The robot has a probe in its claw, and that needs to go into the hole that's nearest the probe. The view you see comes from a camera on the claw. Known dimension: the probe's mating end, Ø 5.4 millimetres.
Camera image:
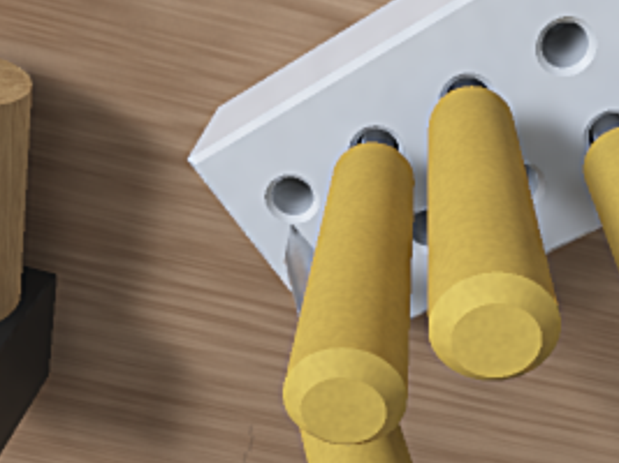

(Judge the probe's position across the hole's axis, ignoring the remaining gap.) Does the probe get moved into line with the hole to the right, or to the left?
left

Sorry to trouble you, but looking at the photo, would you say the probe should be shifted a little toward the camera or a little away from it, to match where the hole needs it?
toward

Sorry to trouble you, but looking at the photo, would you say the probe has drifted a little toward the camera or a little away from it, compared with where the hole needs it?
away

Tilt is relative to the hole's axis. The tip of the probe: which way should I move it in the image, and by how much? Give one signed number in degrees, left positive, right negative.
-20°

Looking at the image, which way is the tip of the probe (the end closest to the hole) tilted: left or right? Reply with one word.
left

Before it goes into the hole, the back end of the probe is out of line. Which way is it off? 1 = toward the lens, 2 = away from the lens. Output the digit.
2

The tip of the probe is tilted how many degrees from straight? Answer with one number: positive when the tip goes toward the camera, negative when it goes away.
+6°
